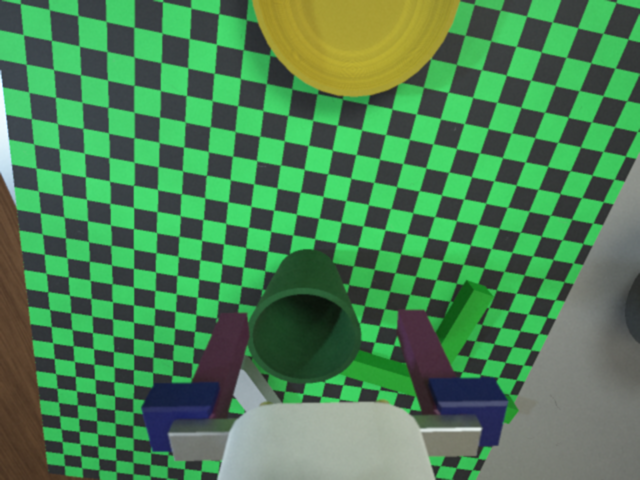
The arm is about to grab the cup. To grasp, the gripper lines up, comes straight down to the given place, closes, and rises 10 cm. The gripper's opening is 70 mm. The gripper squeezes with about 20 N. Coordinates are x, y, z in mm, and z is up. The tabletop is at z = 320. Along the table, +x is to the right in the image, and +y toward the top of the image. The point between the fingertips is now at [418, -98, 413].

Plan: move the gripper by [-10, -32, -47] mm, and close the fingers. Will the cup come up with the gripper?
Yes

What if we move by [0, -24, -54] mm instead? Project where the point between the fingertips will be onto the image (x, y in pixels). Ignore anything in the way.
[321, 304]

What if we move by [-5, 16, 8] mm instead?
[310, 300]

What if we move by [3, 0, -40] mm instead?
[327, 281]

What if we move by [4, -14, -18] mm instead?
[329, 323]
